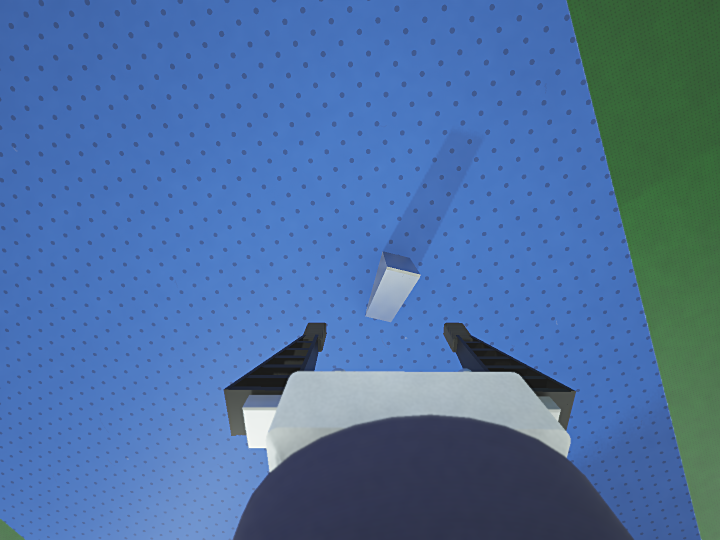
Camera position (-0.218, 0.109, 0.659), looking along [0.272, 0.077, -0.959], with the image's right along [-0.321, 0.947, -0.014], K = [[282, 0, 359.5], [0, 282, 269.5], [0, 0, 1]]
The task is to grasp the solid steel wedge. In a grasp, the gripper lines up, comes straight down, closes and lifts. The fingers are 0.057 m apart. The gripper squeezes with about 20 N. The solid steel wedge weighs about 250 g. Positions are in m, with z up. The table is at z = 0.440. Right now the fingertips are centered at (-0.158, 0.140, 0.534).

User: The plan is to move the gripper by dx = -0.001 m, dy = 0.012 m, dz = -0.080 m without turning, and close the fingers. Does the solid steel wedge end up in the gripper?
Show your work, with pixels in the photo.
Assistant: Open fingertips: (354, 281) and (429, 281)
Their height above the table: 0.014 m
Way in: clear.
The fingers overlap it by 0.022 m from their tips.
Width at the pads: 0.023 m
Once gripped, the pads press on it about 15° from head-on.
Weight: about 250 g
Center of mass: (391, 284), 0.002 m horizontally from the middle of where it's gripped
The pads can hold that.
Answer: Yes.

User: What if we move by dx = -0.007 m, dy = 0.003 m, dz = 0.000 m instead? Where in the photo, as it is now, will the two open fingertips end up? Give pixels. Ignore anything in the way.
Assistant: (336, 317) and (454, 317)

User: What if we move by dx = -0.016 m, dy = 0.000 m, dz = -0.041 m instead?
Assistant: (342, 273) and (435, 273)
